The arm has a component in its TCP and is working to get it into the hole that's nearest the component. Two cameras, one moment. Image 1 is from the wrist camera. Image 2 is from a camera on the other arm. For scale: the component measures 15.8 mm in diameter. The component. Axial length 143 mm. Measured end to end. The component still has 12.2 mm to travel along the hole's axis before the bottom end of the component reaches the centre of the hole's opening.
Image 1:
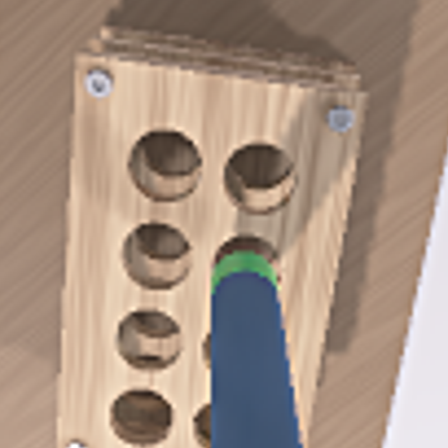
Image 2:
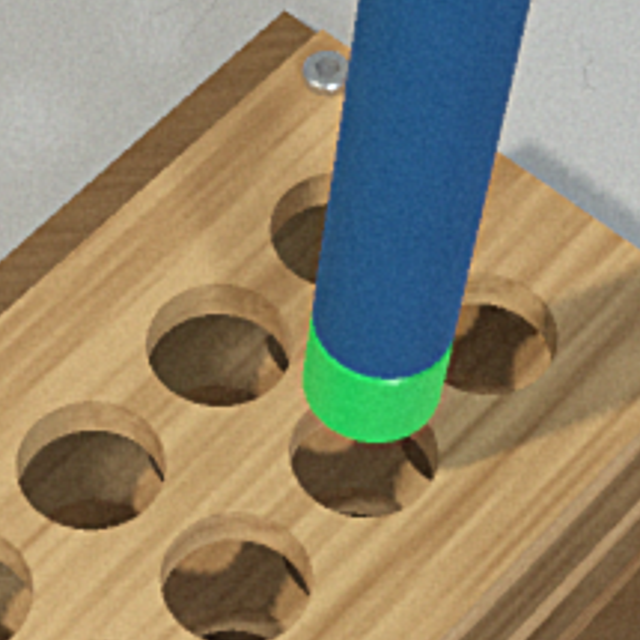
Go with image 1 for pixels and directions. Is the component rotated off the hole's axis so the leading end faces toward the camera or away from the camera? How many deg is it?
0 degrees
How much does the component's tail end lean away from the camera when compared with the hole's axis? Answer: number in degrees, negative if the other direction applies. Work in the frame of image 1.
0
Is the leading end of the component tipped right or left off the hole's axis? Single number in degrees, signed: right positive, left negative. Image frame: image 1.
-3
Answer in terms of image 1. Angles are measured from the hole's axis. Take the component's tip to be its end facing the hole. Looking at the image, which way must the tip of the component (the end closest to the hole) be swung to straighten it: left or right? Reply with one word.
right
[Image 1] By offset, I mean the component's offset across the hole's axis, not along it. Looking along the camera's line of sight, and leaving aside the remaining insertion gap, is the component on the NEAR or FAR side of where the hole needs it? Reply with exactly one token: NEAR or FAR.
NEAR
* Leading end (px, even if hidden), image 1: (243, 282)
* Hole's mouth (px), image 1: (246, 269)
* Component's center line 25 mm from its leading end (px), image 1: (246, 321)
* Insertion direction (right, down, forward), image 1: [0.00, -0.49, 0.87]
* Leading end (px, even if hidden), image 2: (370, 386)
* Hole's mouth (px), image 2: (363, 452)
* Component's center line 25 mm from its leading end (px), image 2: (394, 261)
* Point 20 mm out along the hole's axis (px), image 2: (374, 357)
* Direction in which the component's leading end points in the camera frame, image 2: [-0.06, 0.48, 0.88]
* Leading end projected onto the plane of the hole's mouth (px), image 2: (364, 444)
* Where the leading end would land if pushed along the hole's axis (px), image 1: (244, 265)
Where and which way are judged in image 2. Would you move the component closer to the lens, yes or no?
Yes
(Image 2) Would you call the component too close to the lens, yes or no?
No
